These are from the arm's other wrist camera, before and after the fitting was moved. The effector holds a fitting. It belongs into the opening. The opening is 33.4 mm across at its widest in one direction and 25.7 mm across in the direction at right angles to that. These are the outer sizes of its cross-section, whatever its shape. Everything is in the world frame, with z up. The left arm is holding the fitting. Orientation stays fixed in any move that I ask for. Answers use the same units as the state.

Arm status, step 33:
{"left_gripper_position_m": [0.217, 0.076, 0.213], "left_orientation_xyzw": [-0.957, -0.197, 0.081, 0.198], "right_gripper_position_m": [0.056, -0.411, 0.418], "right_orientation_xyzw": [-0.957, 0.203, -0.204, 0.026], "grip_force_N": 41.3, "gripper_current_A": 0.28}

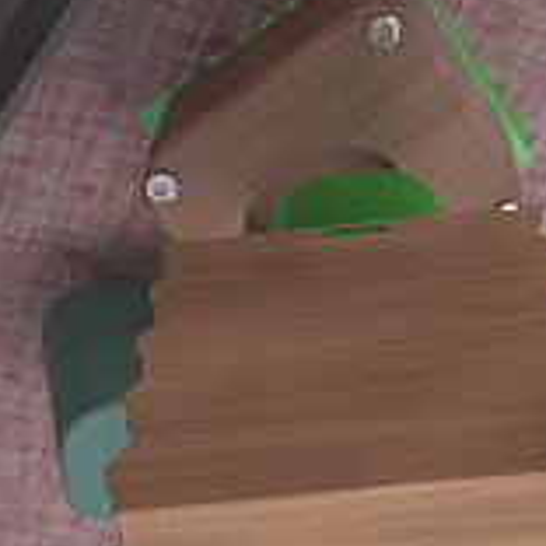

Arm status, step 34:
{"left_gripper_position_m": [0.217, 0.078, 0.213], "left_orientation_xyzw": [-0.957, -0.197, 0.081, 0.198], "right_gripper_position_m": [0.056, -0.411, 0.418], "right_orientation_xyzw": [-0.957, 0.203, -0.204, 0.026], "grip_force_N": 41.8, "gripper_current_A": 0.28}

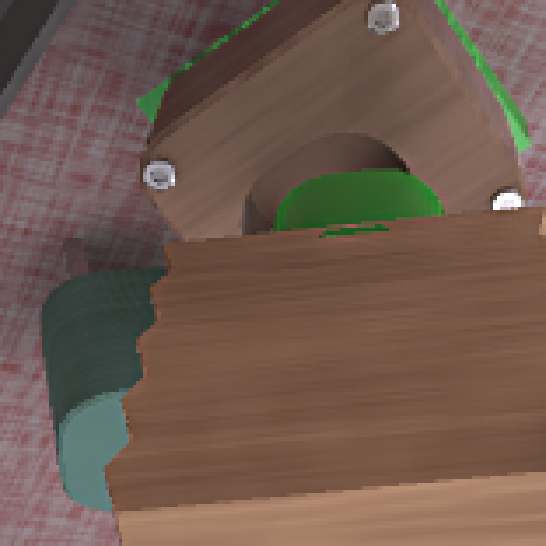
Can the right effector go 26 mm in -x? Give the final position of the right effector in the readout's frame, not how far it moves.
[0.030, -0.411, 0.418]
